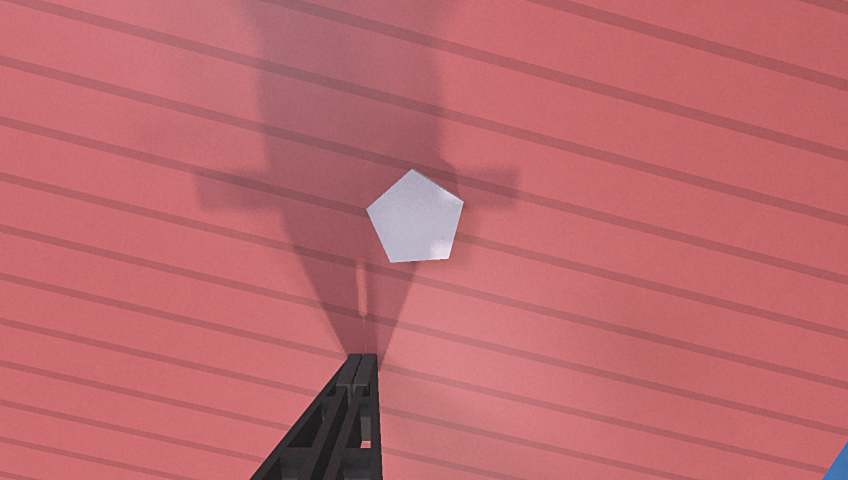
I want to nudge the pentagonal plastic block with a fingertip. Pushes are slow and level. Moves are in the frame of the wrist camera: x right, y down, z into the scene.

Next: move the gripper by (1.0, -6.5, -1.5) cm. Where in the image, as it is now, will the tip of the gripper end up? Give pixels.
(382, 221)

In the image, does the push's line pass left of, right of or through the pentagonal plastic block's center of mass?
Left of it

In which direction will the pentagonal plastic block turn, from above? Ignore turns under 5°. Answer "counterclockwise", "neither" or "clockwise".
clockwise
